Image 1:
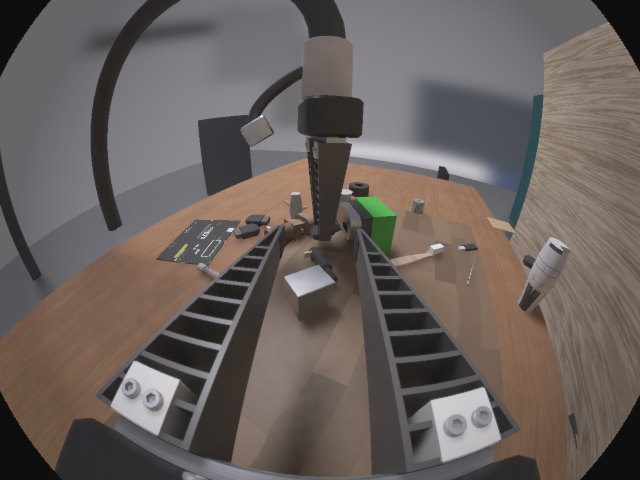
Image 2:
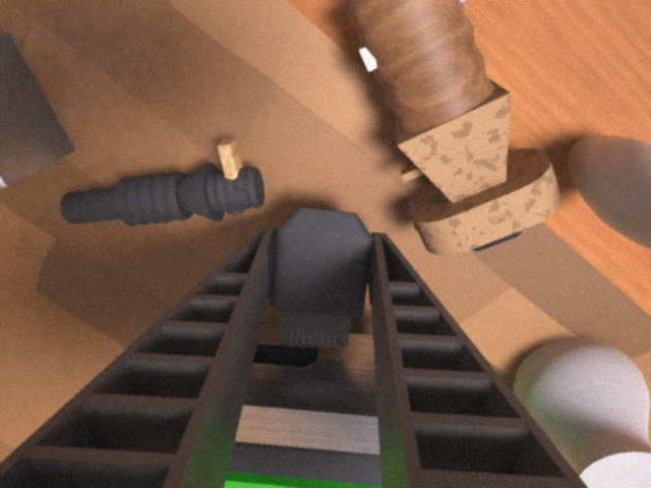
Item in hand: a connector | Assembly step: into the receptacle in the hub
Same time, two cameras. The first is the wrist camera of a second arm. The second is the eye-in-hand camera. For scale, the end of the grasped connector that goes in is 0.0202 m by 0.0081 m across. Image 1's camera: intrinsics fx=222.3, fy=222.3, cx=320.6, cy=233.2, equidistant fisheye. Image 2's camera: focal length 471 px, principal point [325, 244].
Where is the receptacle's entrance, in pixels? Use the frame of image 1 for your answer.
[345, 226]
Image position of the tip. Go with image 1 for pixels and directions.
[339, 224]
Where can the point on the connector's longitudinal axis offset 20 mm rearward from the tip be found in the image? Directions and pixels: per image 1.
[324, 229]
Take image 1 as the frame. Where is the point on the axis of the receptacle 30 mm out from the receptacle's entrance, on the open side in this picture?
[322, 228]
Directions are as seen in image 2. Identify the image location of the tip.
[312, 341]
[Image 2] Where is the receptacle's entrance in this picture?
[282, 355]
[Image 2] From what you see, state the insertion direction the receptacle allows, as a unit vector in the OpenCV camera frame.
[-0.04, 0.88, 0.46]
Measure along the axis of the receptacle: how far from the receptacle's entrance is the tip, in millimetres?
5.7 mm
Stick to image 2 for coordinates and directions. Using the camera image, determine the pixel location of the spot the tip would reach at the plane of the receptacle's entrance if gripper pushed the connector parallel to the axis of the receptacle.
[312, 356]
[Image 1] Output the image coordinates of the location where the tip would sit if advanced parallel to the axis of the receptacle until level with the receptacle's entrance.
[343, 223]
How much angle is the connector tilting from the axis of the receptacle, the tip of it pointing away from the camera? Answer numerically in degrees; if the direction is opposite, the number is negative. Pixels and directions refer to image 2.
-21
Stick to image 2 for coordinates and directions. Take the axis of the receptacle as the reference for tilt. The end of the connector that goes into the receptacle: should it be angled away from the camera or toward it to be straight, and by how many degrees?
Away from the camera, 21°
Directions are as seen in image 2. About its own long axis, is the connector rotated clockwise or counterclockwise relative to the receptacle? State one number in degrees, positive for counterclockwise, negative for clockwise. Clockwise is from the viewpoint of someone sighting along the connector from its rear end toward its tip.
2
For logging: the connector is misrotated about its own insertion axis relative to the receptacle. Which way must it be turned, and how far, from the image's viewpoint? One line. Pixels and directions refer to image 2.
clockwise 2 degrees
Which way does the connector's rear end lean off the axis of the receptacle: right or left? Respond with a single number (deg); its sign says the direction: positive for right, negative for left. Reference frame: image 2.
5
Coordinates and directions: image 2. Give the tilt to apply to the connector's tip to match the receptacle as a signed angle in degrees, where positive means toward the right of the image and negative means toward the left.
+5°
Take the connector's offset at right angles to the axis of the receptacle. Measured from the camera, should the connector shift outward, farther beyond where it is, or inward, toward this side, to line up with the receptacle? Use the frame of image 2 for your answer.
Outward
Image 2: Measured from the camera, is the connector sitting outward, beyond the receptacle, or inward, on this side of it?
Inward
